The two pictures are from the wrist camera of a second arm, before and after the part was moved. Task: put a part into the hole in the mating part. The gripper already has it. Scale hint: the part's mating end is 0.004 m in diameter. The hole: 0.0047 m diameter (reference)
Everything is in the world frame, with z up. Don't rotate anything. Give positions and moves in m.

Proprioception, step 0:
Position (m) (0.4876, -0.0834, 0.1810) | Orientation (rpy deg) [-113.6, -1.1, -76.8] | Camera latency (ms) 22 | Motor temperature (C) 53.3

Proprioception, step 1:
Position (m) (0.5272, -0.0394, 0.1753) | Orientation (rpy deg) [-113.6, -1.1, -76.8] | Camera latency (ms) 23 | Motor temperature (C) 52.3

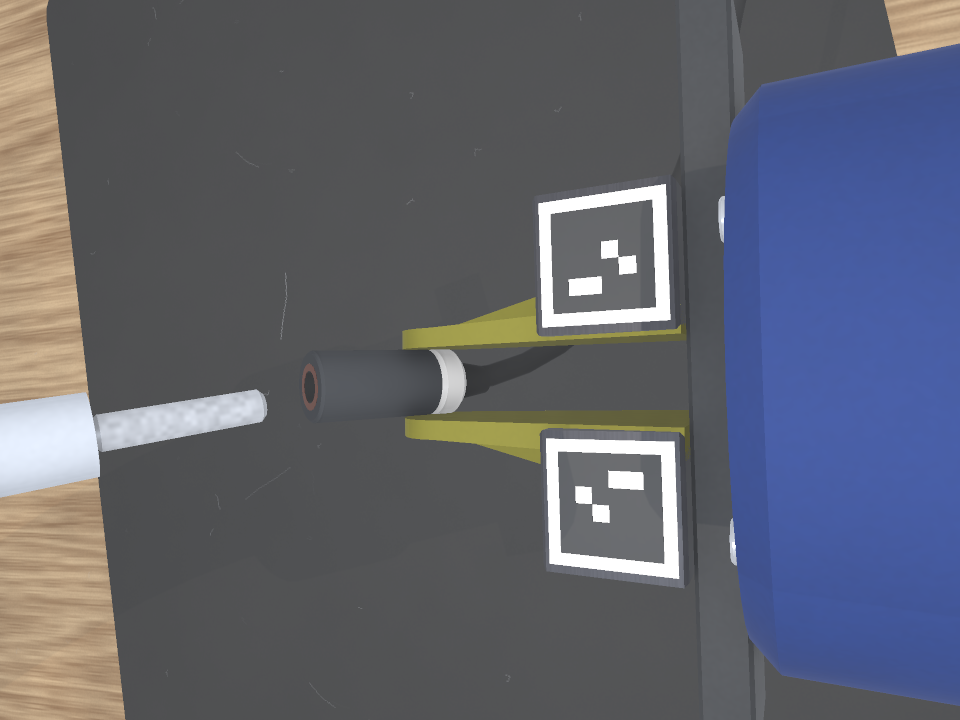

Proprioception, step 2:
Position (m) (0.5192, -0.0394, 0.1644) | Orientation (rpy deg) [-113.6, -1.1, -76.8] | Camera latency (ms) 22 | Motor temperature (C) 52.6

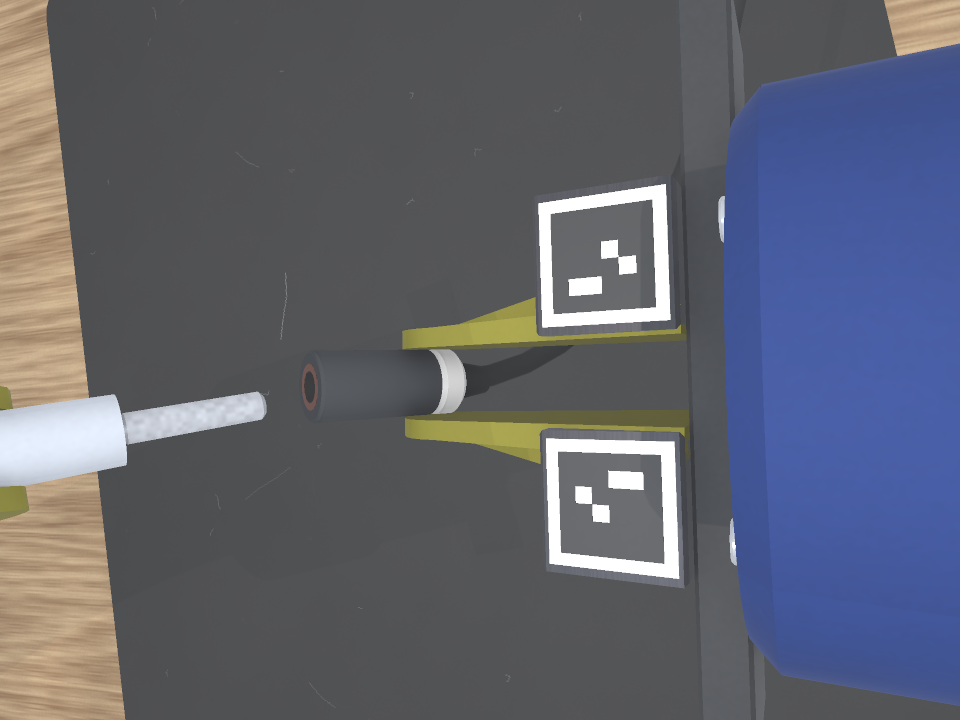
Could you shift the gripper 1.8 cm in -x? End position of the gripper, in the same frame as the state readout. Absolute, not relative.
(0.5012, -0.0394, 0.1644)
